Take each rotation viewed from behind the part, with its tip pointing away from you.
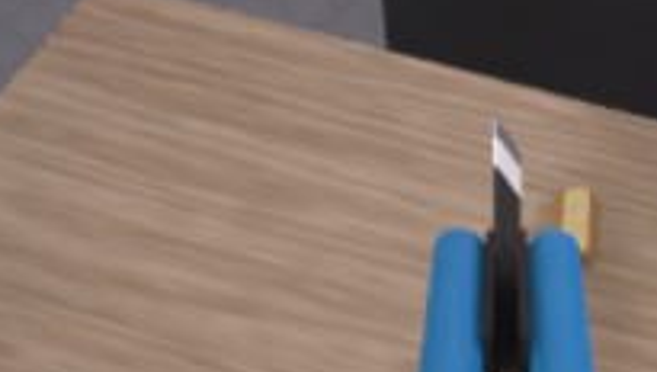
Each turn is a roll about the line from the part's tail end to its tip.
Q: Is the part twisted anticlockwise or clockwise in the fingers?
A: Anticlockwise
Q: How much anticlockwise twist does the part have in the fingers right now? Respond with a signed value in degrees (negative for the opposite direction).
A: 21.2
